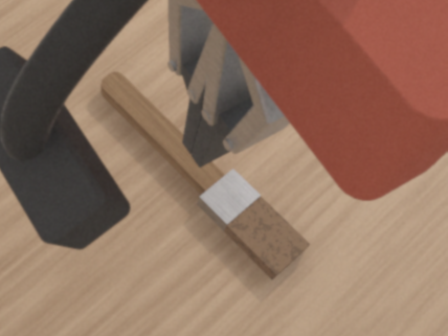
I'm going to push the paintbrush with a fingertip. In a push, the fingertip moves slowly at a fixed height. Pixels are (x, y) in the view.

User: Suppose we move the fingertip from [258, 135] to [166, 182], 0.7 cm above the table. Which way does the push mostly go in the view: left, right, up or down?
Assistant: left

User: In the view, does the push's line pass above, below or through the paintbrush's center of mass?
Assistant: Above it

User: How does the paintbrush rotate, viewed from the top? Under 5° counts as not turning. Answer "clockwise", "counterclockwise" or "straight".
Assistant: counterclockwise
